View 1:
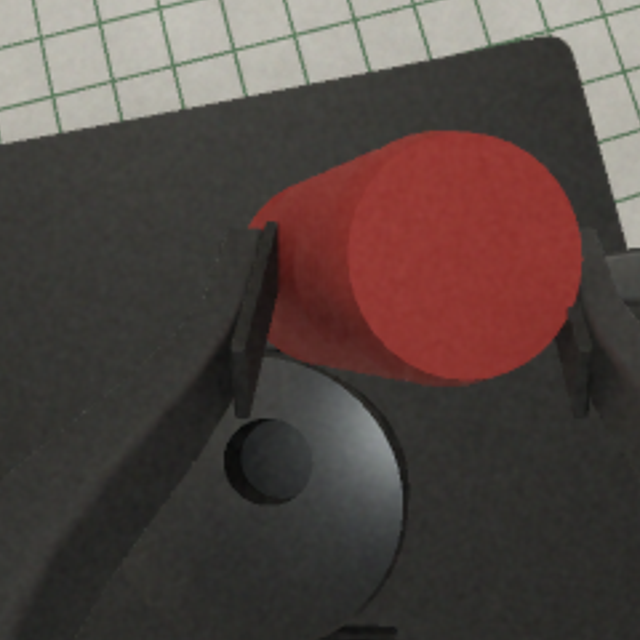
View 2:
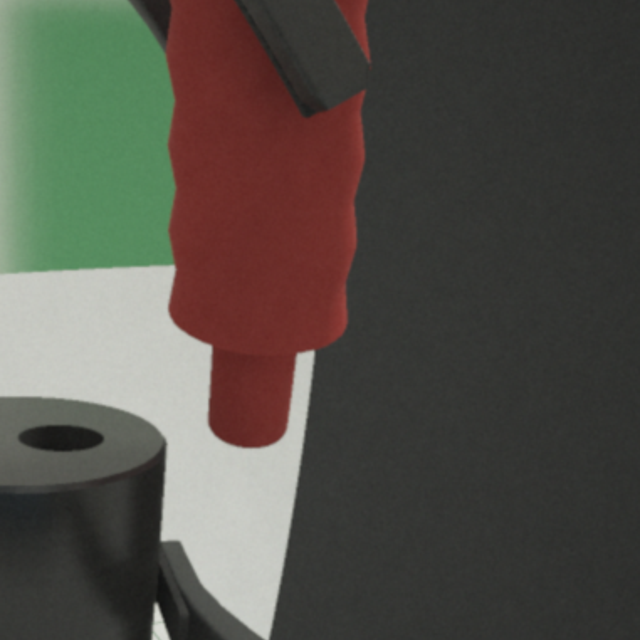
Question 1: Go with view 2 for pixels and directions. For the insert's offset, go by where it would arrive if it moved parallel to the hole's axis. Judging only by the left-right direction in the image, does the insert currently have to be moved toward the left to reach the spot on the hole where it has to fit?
Yes
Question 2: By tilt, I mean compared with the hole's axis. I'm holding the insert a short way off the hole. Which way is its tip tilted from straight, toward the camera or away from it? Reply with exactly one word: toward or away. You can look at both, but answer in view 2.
away
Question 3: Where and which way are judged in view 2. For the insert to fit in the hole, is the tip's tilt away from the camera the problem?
Yes
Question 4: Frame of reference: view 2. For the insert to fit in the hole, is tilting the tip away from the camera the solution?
No
